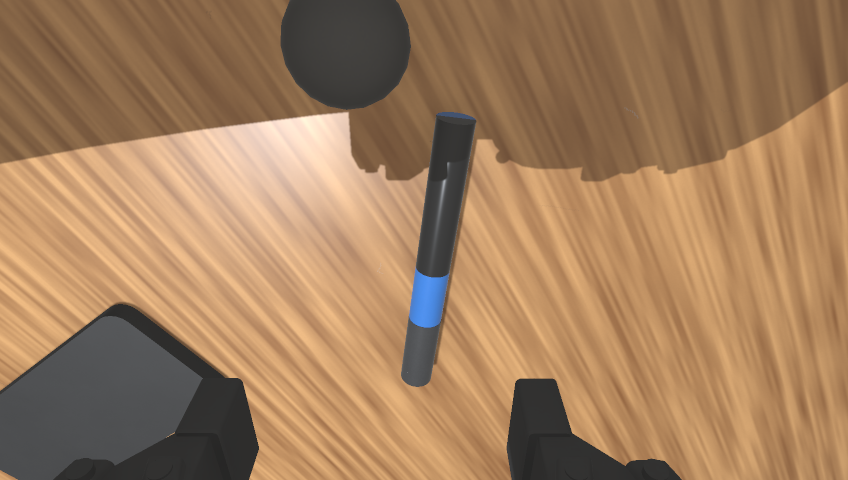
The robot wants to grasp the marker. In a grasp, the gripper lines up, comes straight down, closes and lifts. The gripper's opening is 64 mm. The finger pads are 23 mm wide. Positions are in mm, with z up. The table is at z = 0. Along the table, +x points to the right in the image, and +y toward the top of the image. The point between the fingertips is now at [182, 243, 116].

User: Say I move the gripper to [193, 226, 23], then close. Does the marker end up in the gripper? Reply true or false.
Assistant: false

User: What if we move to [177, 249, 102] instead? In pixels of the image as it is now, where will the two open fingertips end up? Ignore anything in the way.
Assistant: [247, 355] and [486, 355]

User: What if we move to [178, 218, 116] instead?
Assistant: [252, 478] and [486, 478]

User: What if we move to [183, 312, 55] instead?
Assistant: [277, 74] and [502, 74]

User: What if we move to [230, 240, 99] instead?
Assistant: [444, 372] and [672, 372]
